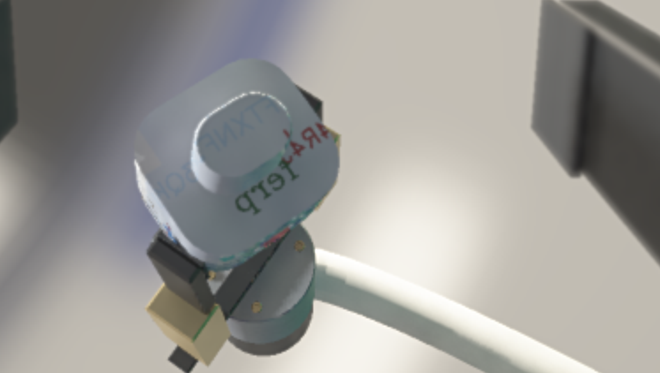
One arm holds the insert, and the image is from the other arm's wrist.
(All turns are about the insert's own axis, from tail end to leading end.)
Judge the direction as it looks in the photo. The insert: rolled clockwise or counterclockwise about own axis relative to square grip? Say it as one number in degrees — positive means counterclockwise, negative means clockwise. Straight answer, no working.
-19.7
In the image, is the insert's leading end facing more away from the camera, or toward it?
Toward
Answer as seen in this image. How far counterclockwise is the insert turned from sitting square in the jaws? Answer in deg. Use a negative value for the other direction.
-19.7
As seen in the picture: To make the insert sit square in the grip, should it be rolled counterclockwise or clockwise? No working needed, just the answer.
Counterclockwise
